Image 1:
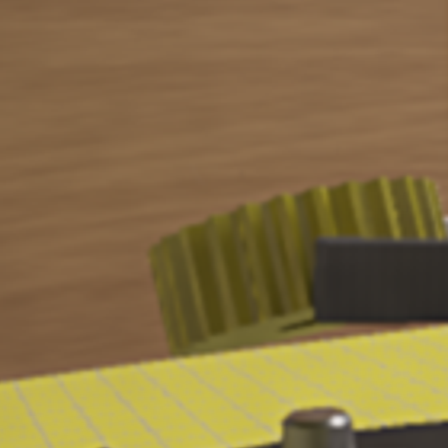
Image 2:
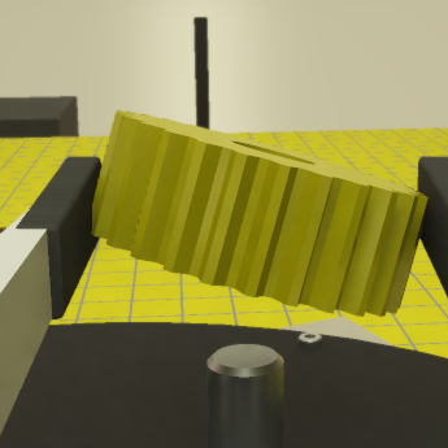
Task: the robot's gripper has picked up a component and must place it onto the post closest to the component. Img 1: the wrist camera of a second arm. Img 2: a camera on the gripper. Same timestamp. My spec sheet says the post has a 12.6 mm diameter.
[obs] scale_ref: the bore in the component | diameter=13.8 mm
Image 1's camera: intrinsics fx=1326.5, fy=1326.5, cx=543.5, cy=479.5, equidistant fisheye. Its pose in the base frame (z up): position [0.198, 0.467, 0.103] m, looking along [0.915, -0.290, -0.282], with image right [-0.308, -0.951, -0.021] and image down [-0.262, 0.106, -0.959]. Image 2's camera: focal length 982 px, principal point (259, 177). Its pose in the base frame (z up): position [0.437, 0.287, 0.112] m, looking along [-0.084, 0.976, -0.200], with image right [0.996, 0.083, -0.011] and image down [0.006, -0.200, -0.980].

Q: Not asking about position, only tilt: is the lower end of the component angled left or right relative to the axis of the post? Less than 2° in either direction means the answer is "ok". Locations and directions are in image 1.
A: Right
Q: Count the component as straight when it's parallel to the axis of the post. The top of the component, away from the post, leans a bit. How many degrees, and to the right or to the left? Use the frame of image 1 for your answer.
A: 10.0° to the left
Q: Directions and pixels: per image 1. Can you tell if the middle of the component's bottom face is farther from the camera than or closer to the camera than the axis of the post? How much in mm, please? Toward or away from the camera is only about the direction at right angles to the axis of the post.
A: Farther, 0.2 mm
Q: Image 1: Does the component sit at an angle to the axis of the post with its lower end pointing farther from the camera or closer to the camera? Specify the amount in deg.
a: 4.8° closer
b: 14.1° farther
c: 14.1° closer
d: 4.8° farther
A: c
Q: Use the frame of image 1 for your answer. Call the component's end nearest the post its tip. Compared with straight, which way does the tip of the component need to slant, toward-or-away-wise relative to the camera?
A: Away from the camera
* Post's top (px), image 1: (316, 413)
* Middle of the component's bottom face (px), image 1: (315, 321)
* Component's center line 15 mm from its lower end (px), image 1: (296, 237)
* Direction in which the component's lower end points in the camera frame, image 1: [0.23, 0.97, 0.07]
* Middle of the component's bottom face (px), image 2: (243, 262)
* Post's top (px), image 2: (245, 355)
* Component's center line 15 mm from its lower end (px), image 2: (268, 171)
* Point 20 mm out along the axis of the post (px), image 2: (243, 237)
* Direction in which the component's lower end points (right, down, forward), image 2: [-0.26, 0.96, 0.08]
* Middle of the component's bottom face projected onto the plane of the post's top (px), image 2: (245, 357)
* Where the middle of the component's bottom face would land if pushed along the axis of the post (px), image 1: (321, 412)
